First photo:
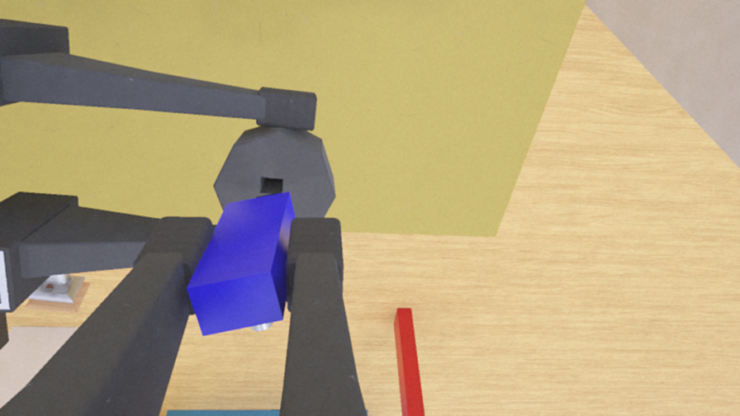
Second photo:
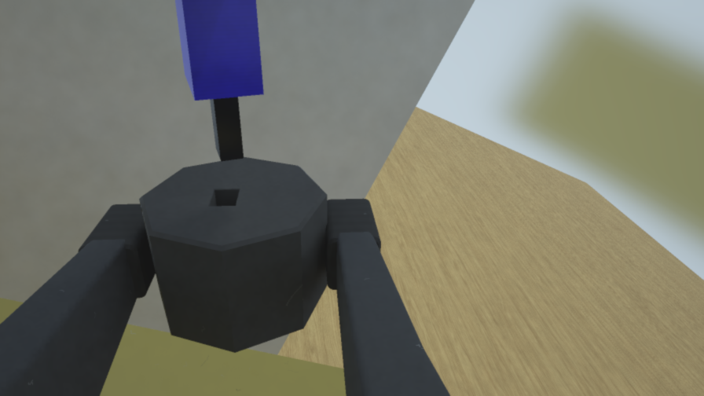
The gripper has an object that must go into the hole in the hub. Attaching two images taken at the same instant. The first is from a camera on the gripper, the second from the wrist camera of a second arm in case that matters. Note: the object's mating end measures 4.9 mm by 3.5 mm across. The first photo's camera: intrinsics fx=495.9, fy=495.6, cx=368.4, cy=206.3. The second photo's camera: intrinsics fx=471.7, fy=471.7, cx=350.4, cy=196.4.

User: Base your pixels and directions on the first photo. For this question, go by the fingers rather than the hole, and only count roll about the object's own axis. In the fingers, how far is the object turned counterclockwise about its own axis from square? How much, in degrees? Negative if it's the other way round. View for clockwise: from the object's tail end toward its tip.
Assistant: 12.0
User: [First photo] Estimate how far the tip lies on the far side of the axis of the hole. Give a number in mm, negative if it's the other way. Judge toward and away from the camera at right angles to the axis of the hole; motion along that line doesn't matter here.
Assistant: 1.6
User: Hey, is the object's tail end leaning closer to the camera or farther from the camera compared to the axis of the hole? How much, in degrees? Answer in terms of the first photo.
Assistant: 0.0°
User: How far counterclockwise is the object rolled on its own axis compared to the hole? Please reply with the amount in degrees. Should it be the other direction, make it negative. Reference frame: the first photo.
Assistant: 16.9
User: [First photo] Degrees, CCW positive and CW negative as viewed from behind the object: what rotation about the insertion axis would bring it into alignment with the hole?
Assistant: -16.9°
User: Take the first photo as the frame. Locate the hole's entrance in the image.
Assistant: (271, 186)
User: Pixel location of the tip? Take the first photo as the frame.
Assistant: (268, 201)
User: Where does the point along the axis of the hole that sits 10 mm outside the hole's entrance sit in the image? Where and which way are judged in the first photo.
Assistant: (267, 197)
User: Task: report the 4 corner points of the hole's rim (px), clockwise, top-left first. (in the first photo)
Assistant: (260, 177), (283, 179), (281, 194), (259, 192)
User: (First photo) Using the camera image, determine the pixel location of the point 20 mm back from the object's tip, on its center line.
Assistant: (258, 232)
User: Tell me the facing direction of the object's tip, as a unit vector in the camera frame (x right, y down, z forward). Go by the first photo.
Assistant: [-0.10, -0.32, 0.94]
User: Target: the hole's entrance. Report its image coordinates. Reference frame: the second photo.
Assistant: (224, 197)
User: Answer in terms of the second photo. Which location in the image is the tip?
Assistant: (229, 154)
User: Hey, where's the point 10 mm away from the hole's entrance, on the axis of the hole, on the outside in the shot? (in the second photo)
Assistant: (217, 140)
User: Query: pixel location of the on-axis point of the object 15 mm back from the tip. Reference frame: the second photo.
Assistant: (219, 57)
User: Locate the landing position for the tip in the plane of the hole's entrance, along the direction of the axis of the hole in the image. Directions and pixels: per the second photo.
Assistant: (234, 197)
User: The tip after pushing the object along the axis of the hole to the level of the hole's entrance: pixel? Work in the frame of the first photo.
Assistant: (270, 192)
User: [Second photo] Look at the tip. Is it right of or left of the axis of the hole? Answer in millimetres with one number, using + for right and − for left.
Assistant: 1.6
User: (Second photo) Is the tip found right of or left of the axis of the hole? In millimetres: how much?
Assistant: 1.6 mm right
